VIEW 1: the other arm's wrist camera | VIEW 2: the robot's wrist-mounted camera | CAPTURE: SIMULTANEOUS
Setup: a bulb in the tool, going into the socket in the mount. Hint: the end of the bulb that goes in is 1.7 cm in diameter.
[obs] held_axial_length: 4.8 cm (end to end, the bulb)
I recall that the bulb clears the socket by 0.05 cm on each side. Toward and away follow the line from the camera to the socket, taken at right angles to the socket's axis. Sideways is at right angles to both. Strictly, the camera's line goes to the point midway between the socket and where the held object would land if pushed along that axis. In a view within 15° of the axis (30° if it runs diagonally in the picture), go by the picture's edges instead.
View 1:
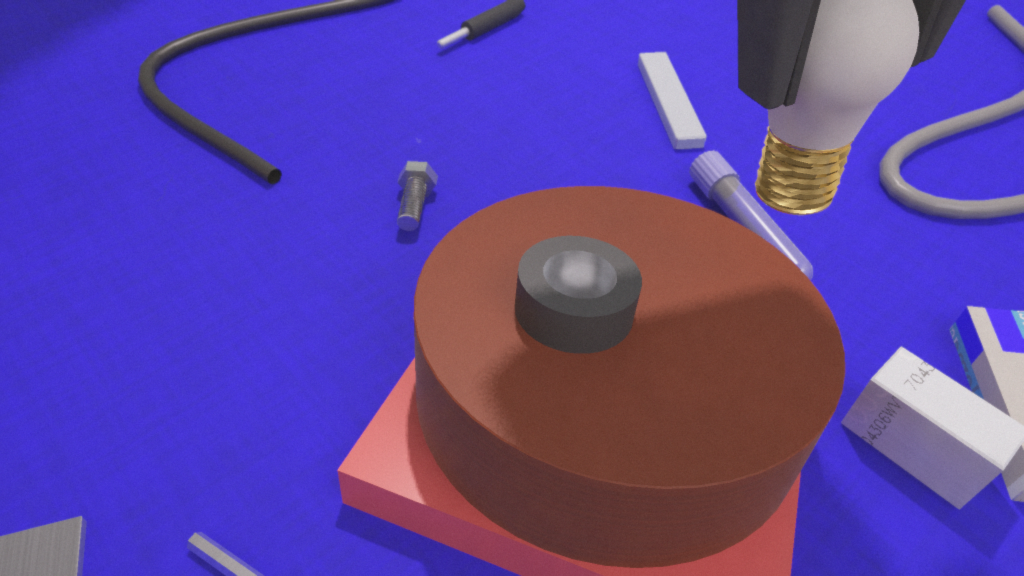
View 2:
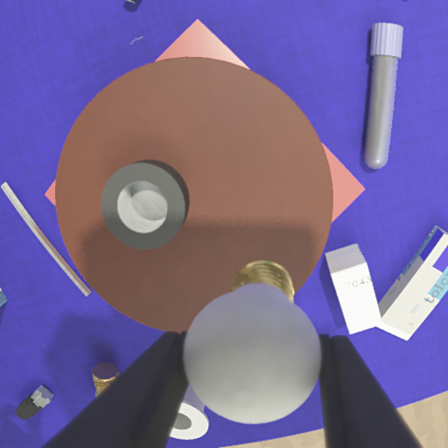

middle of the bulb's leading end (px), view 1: (793, 193)
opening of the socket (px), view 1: (580, 273)
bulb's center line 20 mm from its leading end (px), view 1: (815, 113)
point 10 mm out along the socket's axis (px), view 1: (585, 241)
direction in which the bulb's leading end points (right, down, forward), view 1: [0.05, 0.71, 0.70]
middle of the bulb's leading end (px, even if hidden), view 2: (263, 286)
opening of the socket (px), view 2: (141, 207)
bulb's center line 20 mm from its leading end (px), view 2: (258, 321)
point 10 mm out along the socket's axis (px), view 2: (134, 213)
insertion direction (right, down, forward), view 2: [-0.13, -0.20, 0.97]
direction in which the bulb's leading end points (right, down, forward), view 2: [0.00, -0.20, 0.98]
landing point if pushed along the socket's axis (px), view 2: (259, 255)
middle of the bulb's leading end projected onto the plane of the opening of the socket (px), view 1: (757, 283)

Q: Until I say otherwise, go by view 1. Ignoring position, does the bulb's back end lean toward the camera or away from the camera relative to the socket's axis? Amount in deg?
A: 5 degrees toward

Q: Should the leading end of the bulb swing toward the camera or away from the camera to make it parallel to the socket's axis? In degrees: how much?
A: 5 degrees toward

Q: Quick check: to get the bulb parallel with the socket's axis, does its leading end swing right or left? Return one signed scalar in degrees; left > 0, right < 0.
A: 5

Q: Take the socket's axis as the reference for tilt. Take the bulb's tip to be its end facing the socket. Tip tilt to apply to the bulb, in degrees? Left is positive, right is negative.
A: +5°
